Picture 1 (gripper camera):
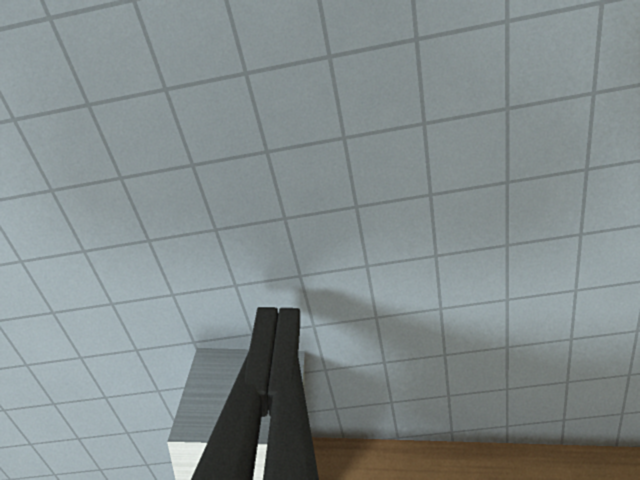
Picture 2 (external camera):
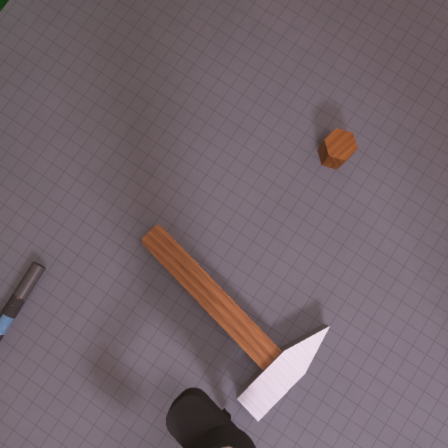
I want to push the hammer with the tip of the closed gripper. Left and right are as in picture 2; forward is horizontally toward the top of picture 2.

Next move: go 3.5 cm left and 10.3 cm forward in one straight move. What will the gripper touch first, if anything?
Nothing
